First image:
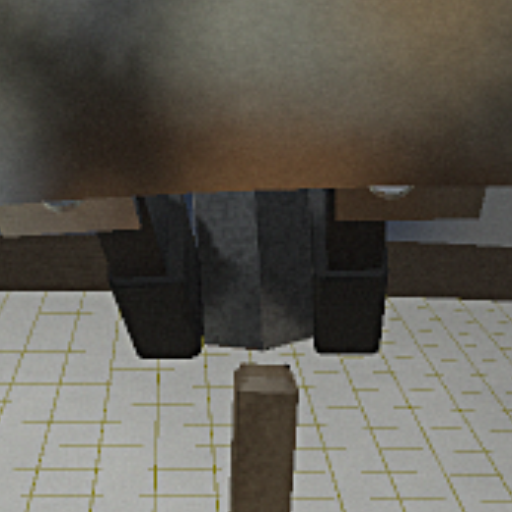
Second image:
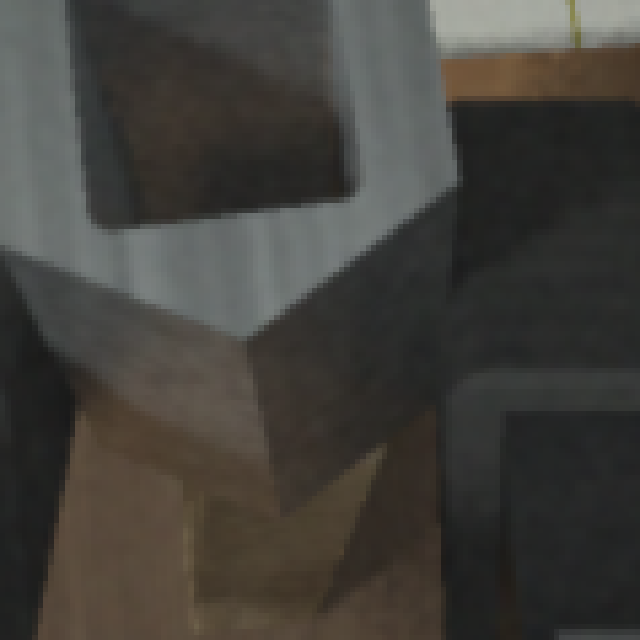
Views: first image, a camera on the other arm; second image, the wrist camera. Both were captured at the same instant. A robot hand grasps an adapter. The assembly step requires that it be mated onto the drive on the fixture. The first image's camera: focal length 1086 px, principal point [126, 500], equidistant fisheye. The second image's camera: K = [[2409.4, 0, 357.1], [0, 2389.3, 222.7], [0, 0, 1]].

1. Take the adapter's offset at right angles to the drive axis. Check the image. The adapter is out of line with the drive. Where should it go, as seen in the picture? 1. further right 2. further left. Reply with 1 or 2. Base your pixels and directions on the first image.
1

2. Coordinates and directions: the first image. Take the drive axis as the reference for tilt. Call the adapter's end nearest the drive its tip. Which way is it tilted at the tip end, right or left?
right

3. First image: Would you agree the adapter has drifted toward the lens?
No
